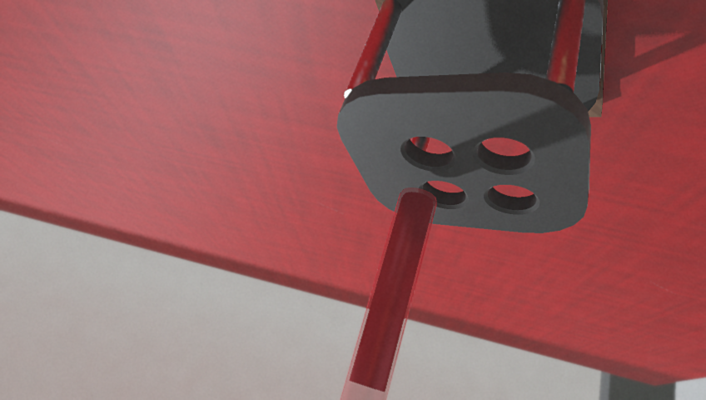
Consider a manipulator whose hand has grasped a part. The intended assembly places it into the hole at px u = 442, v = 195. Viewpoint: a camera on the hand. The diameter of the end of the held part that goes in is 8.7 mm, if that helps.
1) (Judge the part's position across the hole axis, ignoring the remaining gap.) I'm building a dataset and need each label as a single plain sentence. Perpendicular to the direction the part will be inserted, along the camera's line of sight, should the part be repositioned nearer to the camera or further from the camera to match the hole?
It should be repositioned further from the camera.
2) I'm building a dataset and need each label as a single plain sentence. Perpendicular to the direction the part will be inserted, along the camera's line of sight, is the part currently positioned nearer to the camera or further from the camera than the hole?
It is positioned nearer to the camera.
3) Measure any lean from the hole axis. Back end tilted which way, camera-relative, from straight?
Away from the camera.
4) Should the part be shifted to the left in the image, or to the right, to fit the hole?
It should be shifted to the right.
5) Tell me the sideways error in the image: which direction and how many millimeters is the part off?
Left, 5.3 mm
